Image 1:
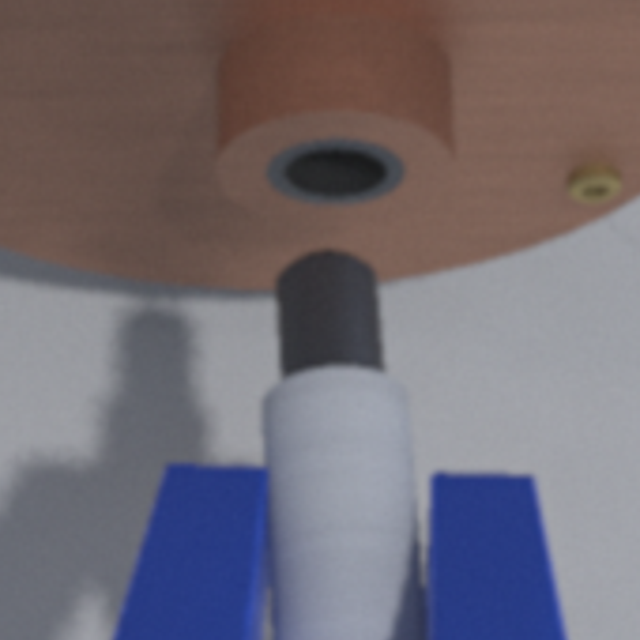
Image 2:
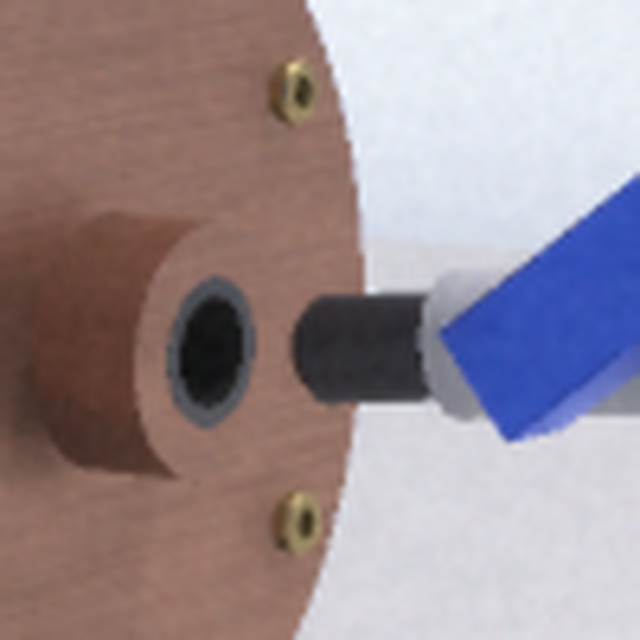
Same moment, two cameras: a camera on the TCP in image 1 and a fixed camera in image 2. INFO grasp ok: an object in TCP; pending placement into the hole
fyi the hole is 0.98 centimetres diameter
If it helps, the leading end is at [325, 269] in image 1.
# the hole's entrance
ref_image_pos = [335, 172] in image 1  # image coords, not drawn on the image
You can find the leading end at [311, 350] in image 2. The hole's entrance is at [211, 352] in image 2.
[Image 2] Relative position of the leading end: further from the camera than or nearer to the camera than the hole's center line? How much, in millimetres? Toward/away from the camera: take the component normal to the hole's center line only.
nearer, 1 mm
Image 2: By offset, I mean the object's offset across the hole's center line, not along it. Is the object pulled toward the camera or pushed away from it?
pulled
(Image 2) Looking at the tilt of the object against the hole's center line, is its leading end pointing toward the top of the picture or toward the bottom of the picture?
down
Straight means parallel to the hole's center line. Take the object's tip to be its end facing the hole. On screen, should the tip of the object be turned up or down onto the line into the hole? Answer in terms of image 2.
up
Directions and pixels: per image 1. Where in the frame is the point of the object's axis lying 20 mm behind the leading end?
[338, 464]
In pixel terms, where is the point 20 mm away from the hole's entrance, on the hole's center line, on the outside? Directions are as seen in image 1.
[338, 370]
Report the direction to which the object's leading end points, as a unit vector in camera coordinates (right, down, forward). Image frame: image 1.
[-0.06, -0.90, 0.43]
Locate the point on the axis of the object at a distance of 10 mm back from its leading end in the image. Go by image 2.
[417, 346]
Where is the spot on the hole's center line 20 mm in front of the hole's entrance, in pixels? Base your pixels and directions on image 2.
[416, 373]
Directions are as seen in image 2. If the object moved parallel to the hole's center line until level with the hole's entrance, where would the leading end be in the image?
[204, 339]
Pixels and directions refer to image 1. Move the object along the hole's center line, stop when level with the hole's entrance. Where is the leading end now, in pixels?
[324, 166]
